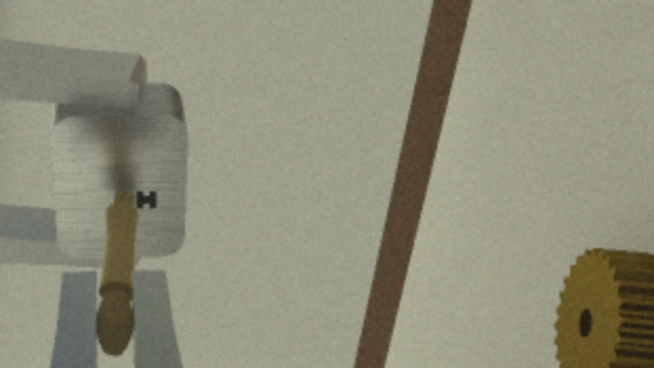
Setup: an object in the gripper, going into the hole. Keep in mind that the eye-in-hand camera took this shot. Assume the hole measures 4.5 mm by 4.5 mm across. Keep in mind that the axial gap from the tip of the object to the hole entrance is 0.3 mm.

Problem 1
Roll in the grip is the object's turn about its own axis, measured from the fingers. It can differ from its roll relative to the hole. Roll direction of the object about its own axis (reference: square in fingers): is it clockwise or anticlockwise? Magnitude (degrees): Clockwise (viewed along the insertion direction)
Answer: Unclear from this view: somewhere between 32.0° clockwise and 0.0°. I'd look again from closer, or from another side.
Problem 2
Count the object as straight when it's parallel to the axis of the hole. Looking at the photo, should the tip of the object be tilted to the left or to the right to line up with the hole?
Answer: To the left.
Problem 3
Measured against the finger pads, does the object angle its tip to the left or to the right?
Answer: right
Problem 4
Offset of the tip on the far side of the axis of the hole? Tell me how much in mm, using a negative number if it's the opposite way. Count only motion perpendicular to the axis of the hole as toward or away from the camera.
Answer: -1
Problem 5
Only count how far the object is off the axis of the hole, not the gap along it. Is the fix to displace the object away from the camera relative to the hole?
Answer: Yes
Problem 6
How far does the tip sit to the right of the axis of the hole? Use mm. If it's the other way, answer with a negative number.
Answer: -5
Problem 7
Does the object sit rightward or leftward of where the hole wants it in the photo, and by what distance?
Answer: Leftward, 5 mm
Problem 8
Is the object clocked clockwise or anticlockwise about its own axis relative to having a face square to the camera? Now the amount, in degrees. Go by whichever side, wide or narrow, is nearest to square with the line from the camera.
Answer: Can't tell exactly from this view: probably between 21.0° clockwise and 11.0° anticlockwise. A closer look or another angle would help.
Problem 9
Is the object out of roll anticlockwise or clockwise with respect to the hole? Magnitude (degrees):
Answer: Unclear from this view: probably between 25.0° clockwise and 7.0° anticlockwise. A closer look or another angle would help.
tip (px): (123, 197)
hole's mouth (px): (146, 200)
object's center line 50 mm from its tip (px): (113, 348)
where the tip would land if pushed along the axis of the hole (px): (123, 196)
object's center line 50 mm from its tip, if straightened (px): (129, 345)
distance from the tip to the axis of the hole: 5 mm
